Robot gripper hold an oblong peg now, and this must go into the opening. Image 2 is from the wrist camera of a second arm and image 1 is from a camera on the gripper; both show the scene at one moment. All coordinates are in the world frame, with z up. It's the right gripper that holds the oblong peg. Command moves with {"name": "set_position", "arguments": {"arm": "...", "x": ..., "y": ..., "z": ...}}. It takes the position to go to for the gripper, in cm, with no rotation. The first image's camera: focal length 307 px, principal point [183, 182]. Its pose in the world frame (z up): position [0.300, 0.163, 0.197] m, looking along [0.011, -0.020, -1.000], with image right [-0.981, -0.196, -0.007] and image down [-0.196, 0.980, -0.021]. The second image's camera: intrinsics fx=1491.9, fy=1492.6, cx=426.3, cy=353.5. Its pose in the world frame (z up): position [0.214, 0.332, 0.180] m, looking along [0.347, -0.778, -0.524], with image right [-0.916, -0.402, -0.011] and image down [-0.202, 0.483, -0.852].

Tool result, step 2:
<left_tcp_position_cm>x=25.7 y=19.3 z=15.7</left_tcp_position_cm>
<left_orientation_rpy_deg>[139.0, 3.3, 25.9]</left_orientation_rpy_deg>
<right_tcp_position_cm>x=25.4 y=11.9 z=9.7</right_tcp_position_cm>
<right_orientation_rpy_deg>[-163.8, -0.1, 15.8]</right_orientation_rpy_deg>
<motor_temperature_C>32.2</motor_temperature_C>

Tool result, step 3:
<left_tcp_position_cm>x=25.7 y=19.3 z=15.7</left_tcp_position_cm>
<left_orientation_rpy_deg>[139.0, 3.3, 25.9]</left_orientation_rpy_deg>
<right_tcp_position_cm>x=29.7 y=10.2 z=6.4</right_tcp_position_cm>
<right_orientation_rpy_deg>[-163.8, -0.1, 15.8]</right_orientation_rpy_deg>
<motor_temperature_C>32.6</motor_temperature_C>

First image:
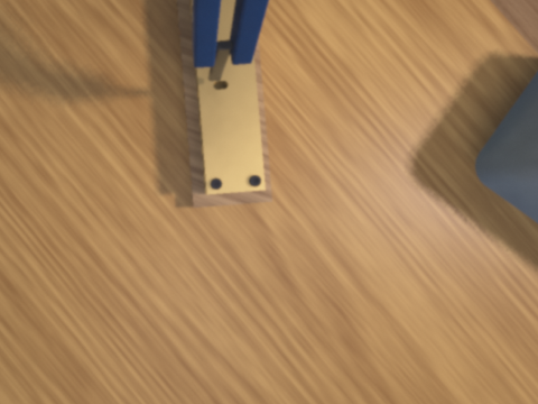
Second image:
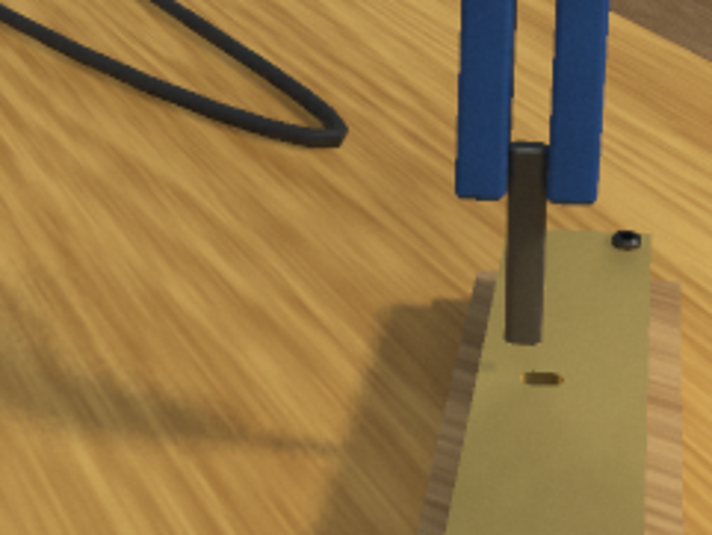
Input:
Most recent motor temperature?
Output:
32.6 C

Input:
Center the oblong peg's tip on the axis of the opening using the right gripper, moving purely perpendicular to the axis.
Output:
{"name": "set_position", "arguments": {"arm": "right", "x": 29.3, "y": 10.3, "z": 6.4}}

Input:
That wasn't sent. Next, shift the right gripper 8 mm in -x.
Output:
{"name": "set_position", "arguments": {"arm": "right", "x": 28.9, "y": 10.2, "z": 6.4}}
